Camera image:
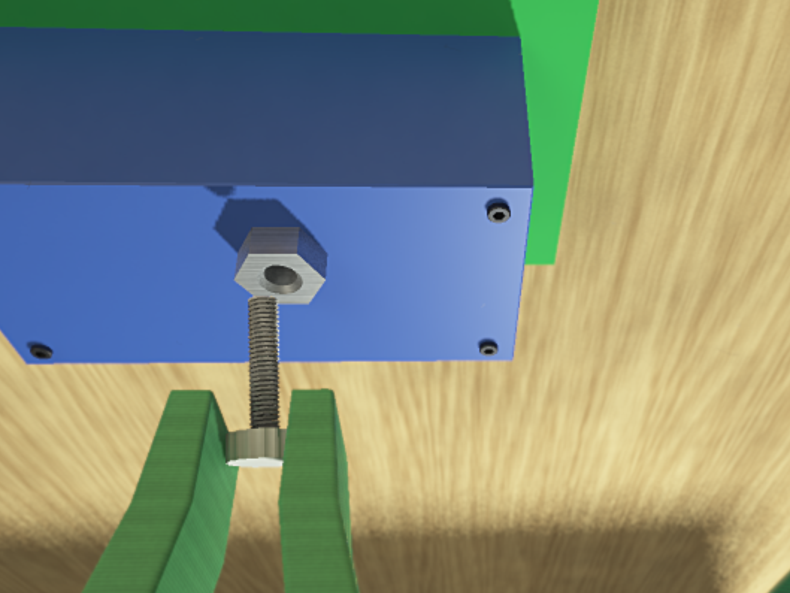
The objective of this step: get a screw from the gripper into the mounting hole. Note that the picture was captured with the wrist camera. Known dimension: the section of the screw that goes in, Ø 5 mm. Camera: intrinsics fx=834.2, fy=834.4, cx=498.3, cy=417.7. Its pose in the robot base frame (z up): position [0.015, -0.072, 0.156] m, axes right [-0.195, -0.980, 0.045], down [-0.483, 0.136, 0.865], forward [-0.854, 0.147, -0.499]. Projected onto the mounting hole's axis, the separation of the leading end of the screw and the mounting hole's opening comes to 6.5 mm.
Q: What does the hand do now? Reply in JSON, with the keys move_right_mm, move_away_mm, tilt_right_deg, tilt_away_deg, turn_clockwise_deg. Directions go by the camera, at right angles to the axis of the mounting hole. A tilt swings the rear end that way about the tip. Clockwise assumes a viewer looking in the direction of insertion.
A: {"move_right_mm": 2.3, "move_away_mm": 2.4, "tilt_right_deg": -7, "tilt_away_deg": -19, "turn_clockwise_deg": 0}
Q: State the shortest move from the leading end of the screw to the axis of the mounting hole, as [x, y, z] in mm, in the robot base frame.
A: [-3.2, -0.9, 0.0]
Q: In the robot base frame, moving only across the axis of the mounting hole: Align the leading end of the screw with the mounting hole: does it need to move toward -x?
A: yes
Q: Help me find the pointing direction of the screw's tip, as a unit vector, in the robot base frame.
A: [0.34, -0.05, -0.94]
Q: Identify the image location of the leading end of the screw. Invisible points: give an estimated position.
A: (263, 300)
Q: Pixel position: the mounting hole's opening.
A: (279, 280)
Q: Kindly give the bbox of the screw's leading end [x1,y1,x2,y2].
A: [248, 295, 278, 304]
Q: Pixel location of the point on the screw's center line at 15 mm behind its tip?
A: (264, 389)
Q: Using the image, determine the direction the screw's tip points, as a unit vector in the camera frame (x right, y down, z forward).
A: [-0.06, -0.98, 0.17]
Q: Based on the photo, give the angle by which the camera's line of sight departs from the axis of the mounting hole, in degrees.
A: 51 deg
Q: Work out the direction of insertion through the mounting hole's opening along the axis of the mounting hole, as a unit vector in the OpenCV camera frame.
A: [-0.05, -0.87, 0.50]
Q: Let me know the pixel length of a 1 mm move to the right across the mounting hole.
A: 6.0
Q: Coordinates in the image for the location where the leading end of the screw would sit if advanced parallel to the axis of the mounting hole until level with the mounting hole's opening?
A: (266, 269)
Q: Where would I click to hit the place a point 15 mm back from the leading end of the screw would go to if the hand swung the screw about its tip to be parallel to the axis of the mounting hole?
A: (254, 376)
